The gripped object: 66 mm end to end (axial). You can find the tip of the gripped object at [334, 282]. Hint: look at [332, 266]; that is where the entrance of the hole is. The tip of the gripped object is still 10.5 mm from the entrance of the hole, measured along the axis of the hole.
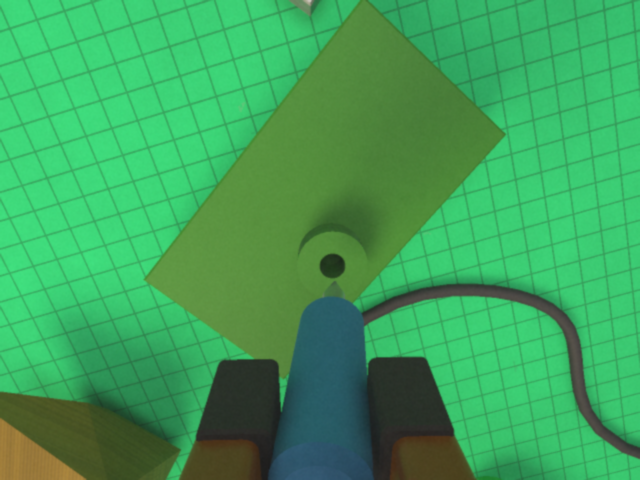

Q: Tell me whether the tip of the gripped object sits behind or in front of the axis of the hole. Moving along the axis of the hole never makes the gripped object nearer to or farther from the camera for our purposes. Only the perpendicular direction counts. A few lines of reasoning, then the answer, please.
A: Tip at [334, 282], hole at [332, 266]
Gap along the axis ≈ 10.5 mm
Pushed straight in, it lands at [333, 270]
Its miss has a component of 4.6 px away from the viewer
Scale that way ≈ 3.14 px/mm
Offset = 4.6 / 3.14 = 1.5 mm
Answer: behind
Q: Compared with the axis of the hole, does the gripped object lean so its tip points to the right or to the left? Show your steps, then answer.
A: Tip at [334, 282]
50 mm back along its center line: [325, 409]
If it were straight, that would be at [351, 384]
The difference has a component of 29.7 px to the left
At about 5.92 px/mm, that's 29.7 / 5.92 = 5.0 mm
Its rear end leans asin(5.0 / 50) = 6° that way, so its tip points to the right
Answer: right
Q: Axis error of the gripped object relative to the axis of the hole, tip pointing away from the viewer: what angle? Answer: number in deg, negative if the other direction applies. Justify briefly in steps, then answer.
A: If it were straight, the gripped object would be seen about 20° from end-on
It's seen about 26° from end-on
Its rear end leans 26 - 20 = 6° away from the viewer, so its tip points toward the viewer
Answer: -6
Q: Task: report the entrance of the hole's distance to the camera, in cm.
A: 12.9 cm
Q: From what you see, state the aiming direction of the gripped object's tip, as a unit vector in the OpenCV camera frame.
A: [0.06, -0.36, 0.93]
